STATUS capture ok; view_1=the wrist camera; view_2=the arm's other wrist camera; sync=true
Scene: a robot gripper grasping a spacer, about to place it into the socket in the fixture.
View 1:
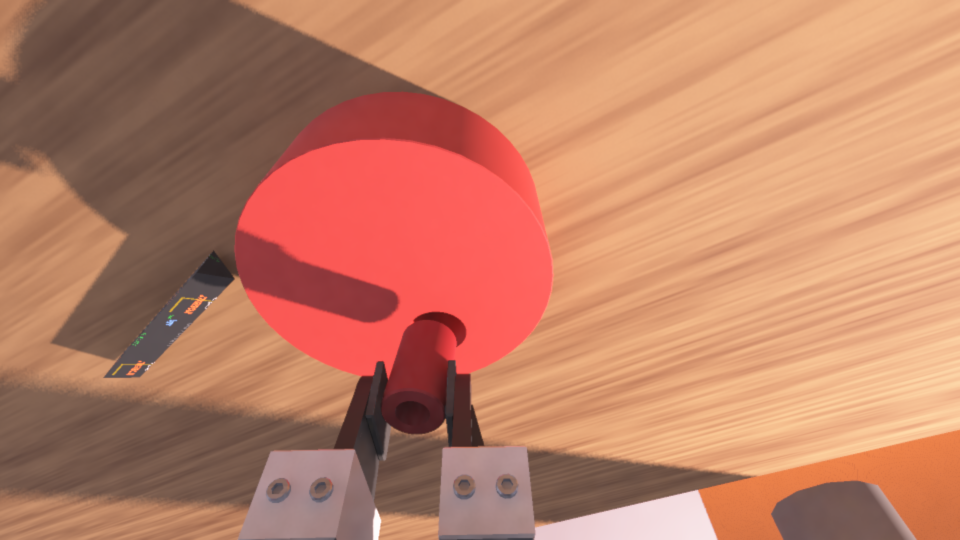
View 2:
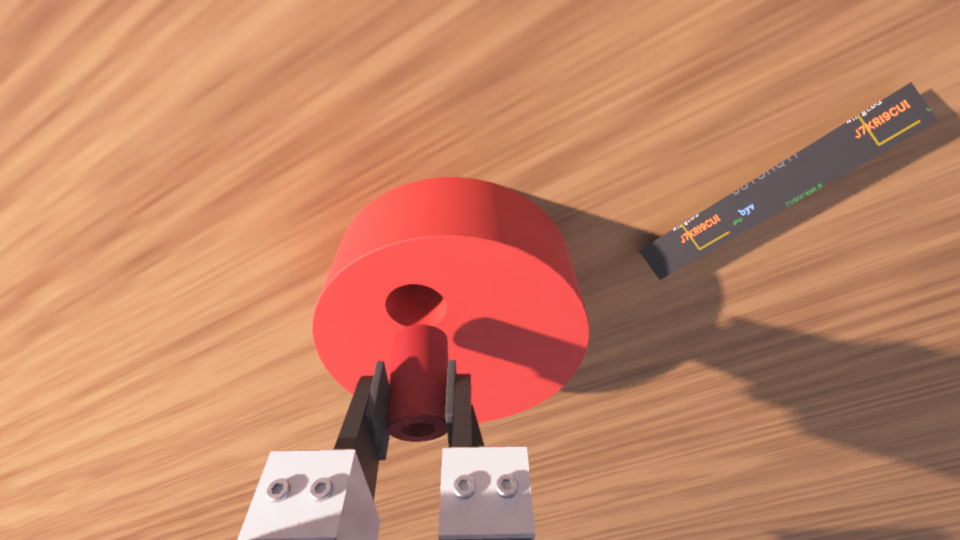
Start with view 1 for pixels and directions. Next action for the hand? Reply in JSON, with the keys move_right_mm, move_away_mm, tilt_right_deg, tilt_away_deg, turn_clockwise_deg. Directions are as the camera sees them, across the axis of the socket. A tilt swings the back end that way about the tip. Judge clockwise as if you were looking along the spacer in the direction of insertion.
{"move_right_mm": 2.4, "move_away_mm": 5.2, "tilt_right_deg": 5, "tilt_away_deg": 8, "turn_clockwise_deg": 0}

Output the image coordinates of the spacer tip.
(429, 341)

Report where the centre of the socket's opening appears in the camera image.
(437, 332)

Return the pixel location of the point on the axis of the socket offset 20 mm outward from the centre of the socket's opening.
(433, 382)

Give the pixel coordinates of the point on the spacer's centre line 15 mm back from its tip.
(421, 376)

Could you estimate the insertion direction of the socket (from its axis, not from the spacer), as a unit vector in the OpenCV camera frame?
[-0.01, -0.63, 0.78]

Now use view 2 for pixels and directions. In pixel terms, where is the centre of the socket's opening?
(416, 307)

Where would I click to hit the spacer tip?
(420, 340)

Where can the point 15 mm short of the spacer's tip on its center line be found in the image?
(419, 385)

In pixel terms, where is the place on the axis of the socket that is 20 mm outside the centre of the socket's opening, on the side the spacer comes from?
(408, 357)

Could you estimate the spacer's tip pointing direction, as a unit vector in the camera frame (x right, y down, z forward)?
[-0.08, -0.73, 0.67]

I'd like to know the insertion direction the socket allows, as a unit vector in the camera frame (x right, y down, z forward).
[-0.01, -0.63, 0.78]

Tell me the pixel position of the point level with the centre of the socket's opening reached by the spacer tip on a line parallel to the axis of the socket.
(422, 319)

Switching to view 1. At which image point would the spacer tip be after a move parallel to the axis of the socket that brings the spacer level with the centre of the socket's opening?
(431, 320)

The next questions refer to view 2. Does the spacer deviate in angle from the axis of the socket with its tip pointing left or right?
Left

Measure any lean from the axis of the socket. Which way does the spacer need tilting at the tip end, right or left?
Right
